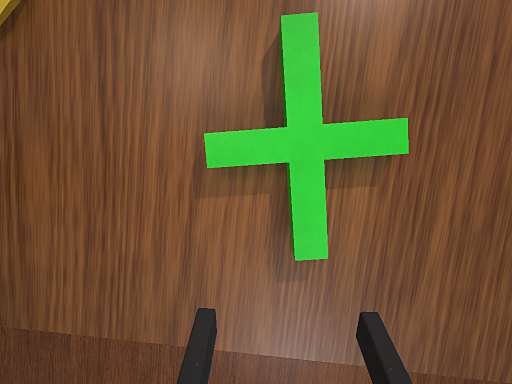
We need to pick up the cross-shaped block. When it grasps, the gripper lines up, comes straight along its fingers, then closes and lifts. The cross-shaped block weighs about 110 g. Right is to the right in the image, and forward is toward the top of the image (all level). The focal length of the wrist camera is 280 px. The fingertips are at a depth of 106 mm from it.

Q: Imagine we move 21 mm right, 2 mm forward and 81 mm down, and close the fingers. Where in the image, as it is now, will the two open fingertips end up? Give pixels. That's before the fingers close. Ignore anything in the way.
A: (267, 247) and (347, 248)

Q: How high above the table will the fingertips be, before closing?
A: 20 mm

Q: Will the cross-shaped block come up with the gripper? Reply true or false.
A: true
